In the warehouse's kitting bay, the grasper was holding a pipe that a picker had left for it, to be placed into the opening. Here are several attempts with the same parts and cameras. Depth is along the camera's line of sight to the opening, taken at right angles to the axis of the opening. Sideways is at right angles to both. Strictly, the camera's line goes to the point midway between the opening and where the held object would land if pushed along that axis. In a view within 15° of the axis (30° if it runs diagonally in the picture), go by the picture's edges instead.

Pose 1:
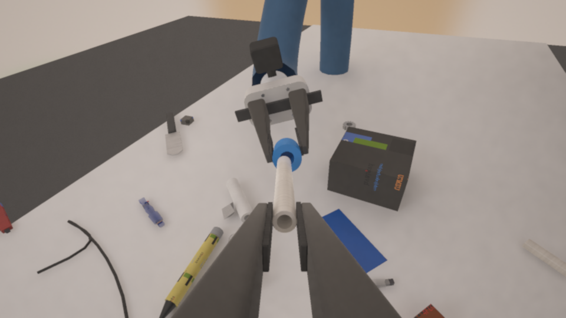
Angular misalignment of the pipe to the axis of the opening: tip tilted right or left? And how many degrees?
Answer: 0.0°
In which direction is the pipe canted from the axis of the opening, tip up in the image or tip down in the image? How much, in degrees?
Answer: 0.0°
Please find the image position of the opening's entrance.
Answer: (287,158)

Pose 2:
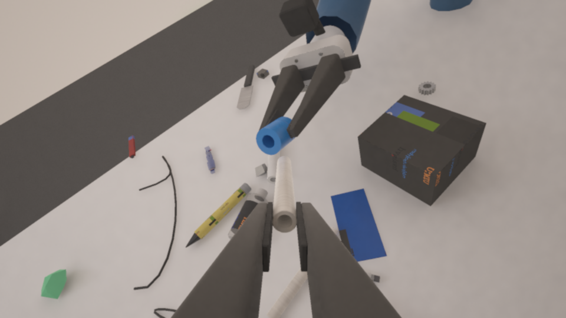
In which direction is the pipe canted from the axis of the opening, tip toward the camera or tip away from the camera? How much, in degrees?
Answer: away, 29.5°
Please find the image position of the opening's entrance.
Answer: (268,141)

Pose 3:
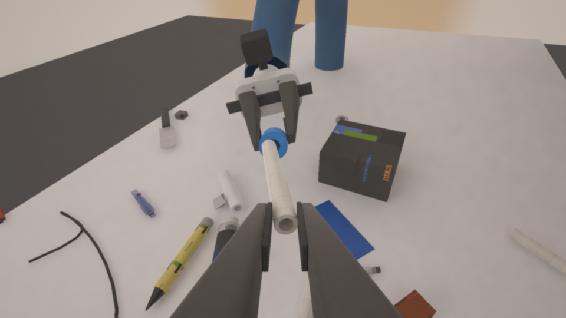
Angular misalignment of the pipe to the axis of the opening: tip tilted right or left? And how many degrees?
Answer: left, 7.0°
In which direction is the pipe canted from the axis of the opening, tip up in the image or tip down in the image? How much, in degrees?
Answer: up, 8.3°
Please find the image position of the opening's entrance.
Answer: (273,146)

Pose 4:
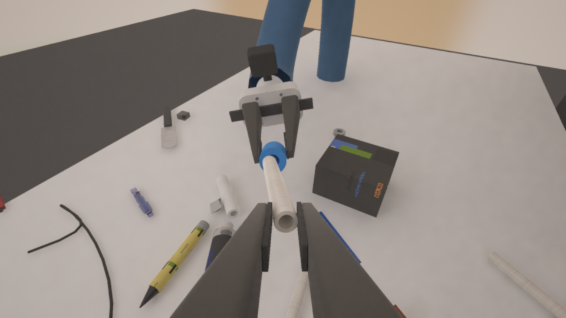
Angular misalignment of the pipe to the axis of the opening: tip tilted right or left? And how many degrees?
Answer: left, 6.8°
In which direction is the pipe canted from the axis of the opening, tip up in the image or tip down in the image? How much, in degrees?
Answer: up, 0.2°
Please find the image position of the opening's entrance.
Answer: (272,161)

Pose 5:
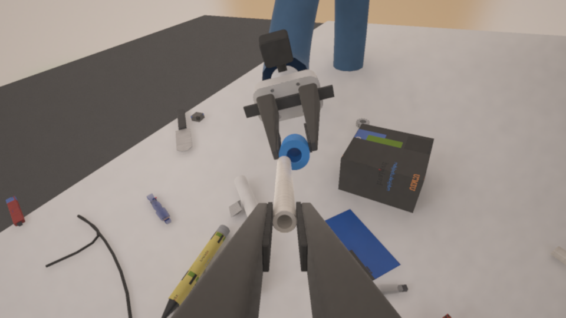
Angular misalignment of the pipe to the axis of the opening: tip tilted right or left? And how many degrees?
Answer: left, 2.9°
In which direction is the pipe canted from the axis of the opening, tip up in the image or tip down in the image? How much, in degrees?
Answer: down, 0.2°
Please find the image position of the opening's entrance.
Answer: (294,155)
